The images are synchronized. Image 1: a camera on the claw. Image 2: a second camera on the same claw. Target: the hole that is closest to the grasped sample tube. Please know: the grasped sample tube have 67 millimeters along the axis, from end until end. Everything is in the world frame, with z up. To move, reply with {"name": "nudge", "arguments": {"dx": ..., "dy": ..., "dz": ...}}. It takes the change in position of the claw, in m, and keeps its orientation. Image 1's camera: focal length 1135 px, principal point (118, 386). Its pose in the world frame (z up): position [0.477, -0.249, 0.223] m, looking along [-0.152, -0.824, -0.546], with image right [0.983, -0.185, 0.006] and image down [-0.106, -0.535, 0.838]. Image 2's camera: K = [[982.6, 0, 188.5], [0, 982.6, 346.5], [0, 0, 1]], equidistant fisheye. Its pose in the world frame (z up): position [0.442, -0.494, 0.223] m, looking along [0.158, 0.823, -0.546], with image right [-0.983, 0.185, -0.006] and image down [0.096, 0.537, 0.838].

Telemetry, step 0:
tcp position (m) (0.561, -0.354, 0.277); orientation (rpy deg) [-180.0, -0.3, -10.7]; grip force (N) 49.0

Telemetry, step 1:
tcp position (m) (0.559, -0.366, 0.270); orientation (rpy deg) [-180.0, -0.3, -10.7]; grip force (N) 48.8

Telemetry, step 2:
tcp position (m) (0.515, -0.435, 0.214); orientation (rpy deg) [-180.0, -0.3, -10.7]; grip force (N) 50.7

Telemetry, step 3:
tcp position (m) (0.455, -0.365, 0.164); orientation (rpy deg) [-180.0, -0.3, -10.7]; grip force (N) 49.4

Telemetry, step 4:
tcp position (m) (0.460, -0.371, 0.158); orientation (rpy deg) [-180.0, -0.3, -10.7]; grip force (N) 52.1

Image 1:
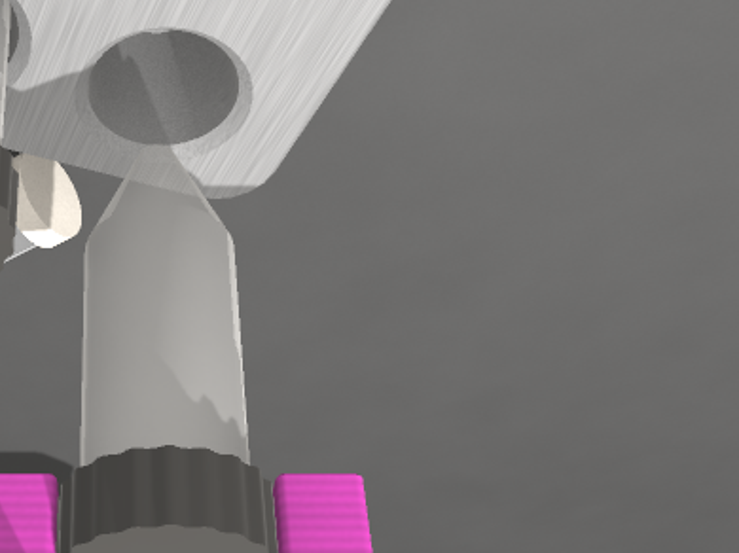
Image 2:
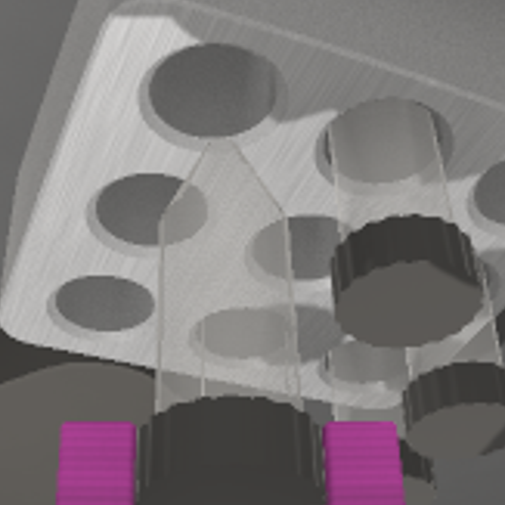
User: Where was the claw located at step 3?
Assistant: (0.455, -0.365, 0.164)

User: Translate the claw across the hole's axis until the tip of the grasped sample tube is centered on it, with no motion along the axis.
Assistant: {"name": "nudge", "arguments": {"dx": 0.001, "dy": 0.000, "dz": 0.000}}

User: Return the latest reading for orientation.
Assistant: [-180.0, -0.3, -10.7]

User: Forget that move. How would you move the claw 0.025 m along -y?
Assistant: {"name": "nudge", "arguments": {"dx": 0.000, "dy": -0.025, "dz": 0.000}}
